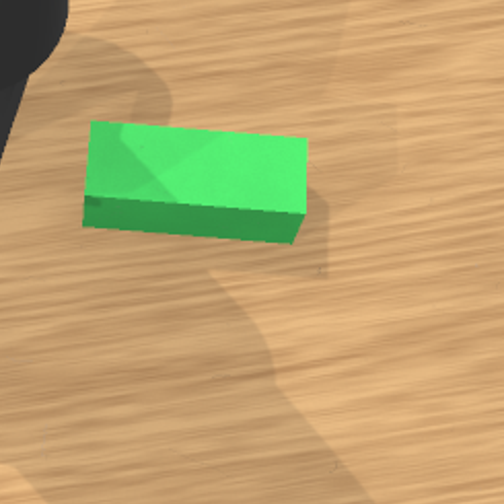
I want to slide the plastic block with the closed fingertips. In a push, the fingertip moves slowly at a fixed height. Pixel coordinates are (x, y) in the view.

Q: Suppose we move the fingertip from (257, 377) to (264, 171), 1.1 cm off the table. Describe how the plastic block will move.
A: It slides, and turns counterclockwise by about 40° (seen from above).
